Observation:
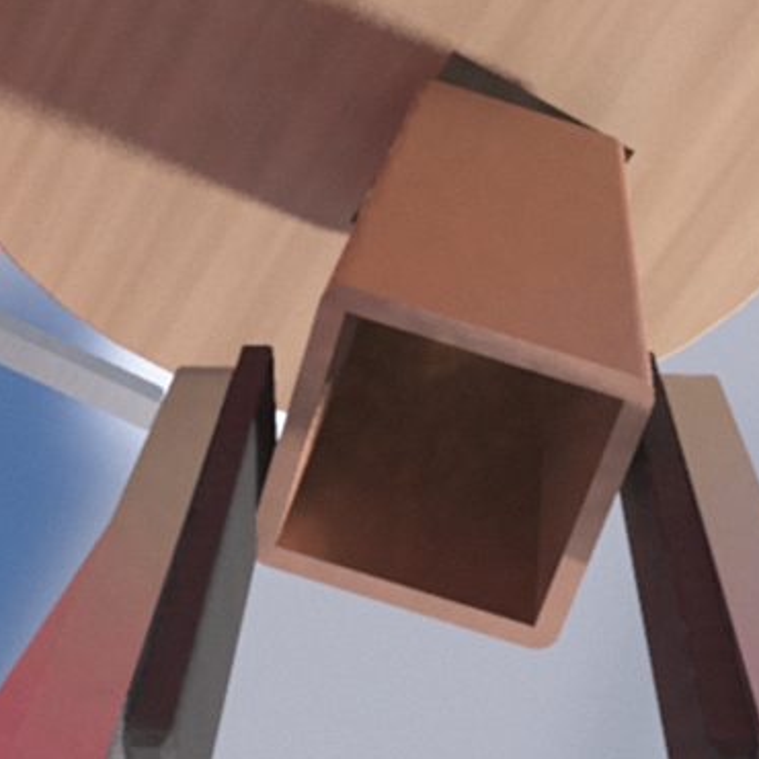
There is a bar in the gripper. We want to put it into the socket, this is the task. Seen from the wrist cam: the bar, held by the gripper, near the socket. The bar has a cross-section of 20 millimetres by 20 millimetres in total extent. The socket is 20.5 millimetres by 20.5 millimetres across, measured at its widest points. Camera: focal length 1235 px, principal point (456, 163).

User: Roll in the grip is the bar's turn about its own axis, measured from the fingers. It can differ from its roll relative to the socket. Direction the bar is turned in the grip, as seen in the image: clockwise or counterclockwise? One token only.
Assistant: clockwise

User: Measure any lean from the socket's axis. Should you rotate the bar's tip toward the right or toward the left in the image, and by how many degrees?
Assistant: Toward the left, 5.4°

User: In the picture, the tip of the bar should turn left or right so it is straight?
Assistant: left

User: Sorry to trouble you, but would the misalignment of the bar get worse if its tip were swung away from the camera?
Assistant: Yes

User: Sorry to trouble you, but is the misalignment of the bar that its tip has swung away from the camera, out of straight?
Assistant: Yes

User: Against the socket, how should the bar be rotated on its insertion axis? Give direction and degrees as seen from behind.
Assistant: Clockwise 13.6°
